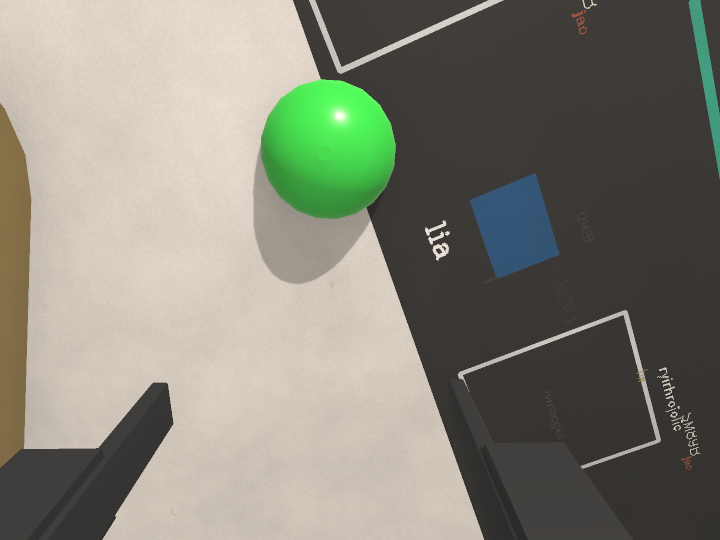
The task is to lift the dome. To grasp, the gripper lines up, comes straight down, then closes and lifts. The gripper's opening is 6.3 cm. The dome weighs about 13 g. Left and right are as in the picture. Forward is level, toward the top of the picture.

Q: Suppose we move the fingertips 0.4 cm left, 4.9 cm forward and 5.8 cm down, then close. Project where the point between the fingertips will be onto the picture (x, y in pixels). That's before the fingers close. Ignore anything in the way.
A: [310, 168]

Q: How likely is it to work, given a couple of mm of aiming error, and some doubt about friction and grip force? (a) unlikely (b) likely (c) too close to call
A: b

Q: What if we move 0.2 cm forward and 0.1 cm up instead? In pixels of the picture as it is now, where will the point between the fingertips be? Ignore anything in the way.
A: [309, 397]
